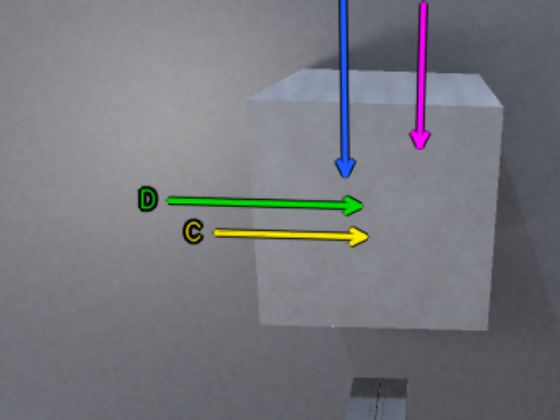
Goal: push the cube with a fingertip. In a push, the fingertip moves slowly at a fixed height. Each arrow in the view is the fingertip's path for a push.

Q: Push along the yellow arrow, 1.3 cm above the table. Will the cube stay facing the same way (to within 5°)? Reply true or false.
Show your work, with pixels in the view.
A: The push goes from [216, 232] to [364, 236].
In the view, it goes mostly right.
The center of mass is at [383, 183]. Projected to the push's height, it's at [387, 167].
The push's line passes below the center of mass.
Pushing right, below the center of mass, turns it counterclockwise.
Answer: false
